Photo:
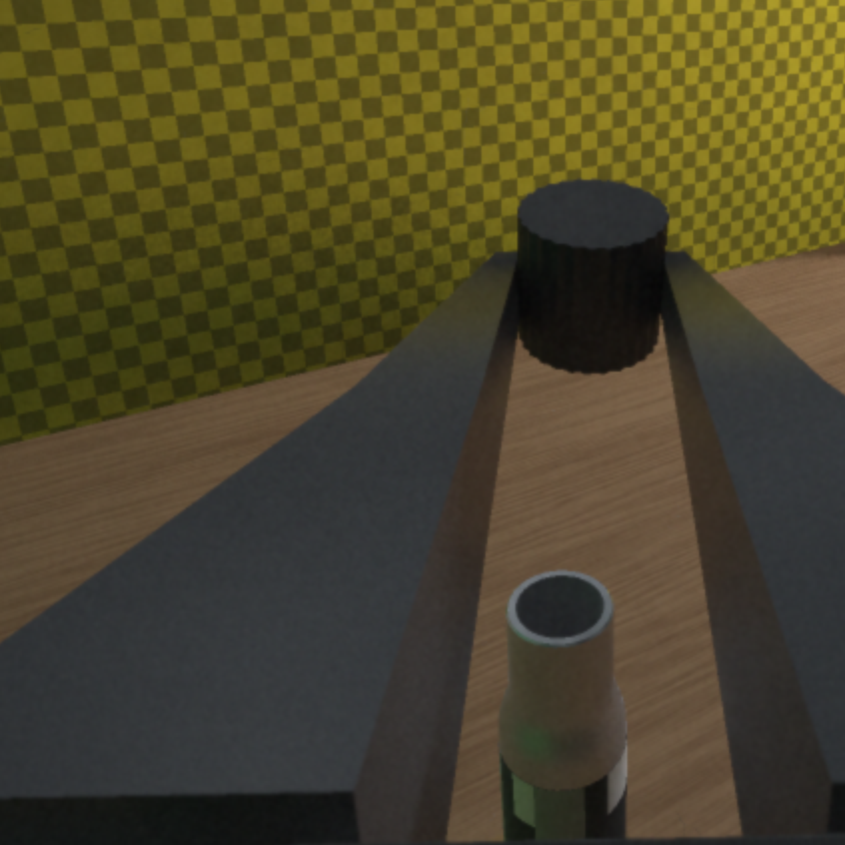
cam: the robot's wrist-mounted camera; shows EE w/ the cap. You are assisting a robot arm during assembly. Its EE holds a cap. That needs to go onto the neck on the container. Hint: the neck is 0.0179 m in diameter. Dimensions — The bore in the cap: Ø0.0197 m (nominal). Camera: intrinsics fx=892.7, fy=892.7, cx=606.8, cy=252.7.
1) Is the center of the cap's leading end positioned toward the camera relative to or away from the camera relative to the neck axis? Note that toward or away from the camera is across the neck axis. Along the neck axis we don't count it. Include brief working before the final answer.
Leading end at [588, 331], neck at [560, 605]
Gap along the axis ≈ 36.0 mm
Pushed straight on, it lands at [590, 499]
Its miss has a component of 104.6 px away from the camera
Scale that way ≈ 3.58 px/mm
Offset = 104.6 / 3.58 = 29.2 mm
So: Away

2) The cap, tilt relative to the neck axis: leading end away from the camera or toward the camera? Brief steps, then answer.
If it were straight, the cap would be seen about 65° from end-on
It's seen about 55° from end-on
Its back end leans 65 - 55 = 10° toward the camera, so its leading end points away from the camera
So: Away

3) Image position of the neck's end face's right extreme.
[614, 603]

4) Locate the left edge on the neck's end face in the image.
[505, 607]

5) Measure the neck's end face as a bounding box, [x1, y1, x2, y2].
[505, 569, 613, 645]

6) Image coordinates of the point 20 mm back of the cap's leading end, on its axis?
[592, 235]

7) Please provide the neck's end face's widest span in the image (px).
108 px

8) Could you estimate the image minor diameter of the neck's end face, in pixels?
76 px

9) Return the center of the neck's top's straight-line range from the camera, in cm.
15.8 cm

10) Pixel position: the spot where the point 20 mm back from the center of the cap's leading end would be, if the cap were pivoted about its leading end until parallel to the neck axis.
[587, 227]

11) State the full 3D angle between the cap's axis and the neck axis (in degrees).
10°
